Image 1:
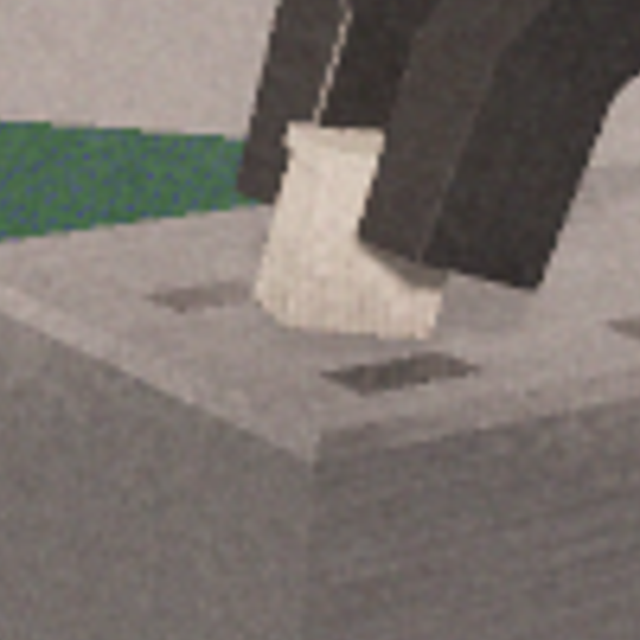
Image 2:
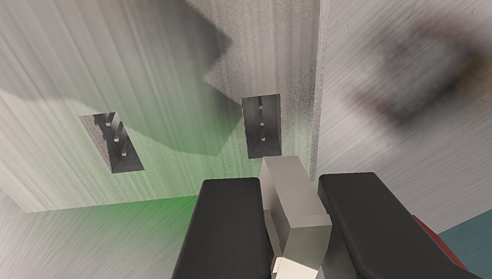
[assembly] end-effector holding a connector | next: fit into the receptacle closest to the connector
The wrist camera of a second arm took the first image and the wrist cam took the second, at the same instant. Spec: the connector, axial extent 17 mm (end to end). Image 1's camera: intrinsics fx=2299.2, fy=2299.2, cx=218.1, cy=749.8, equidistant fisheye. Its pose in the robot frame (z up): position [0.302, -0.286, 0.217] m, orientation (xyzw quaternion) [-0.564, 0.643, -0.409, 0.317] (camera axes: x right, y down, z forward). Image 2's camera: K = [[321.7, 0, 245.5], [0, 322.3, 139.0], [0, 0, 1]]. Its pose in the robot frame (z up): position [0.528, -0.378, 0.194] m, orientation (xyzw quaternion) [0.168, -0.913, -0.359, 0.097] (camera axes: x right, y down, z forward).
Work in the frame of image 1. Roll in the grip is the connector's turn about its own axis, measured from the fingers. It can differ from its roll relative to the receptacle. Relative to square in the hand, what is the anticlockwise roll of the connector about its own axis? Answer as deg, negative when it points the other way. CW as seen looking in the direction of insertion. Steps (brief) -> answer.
Across its leading end, its midline runs from (266, 314) to (412, 327)
Square in the fingers, that would run from (272, 319) to (406, 322)
So it's rolled about 9° clockwise
Final answer: -9

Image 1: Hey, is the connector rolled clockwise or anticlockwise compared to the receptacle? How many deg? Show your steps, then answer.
Across its leading end, its midline runs from (266, 314) to (412, 327)
Matched to the receptacle, that would run from (276, 322) to (401, 319)
So it's rolled about 14° clockwise
Final answer: Clockwise, 14 degrees

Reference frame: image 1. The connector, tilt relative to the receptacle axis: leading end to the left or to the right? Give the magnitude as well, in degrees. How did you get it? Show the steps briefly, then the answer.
Leading end at (340, 320)
10 mm back along its center line: (368, 221)
If it were straight, that would be at (348, 217)
The difference has a component of 20.3 px to the right
At about 10.93 px/mm, that's 20.3 / 10.93 = 1.9 mm
Its tail end leans asin(1.9 / 10) = 11° that way, so its leading end points to the left
Final answer: Left, 11 degrees

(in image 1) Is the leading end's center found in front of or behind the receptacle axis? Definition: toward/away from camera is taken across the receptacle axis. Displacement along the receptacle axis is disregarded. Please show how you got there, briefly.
Image 1: leading end at (340, 320), receptacle at (403, 372)
Image 2: leading end at (273, 185), receptacle at (262, 129)
Let g be the gap along the axis, d the offset away from image 1's camera, and s the offset to the right in image 1
s ≈ -6.3 mm
In image 1 it looks 4.3 mm out along the axis: 0.95 g + 0.31 d = 4.3
In image 2 it looks 11.5 mm out along the axis: 0.67 g - 0.52 d - 0.53 s = 11.5
Solving: g = 6.8 mm, d = -6.9 mm
Final answer: In front

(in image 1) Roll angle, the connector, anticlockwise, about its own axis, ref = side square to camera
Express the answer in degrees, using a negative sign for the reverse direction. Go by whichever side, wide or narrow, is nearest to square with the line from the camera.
31

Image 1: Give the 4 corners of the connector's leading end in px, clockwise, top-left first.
(252, 300), (396, 313), (428, 341), (281, 329)

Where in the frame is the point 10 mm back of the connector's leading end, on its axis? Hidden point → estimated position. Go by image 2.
(287, 225)

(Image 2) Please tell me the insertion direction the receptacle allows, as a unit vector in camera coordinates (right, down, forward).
[-0.06, -0.69, 0.72]

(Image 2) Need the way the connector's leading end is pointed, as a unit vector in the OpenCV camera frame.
[-0.19, -0.58, 0.79]

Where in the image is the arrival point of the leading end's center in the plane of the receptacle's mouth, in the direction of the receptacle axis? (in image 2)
(269, 160)

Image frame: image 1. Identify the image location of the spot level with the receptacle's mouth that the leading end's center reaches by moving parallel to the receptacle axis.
(335, 389)

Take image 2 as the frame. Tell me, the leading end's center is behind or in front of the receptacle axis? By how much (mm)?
Behind, 9.3 mm

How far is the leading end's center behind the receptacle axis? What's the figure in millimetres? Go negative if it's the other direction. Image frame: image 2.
9.3
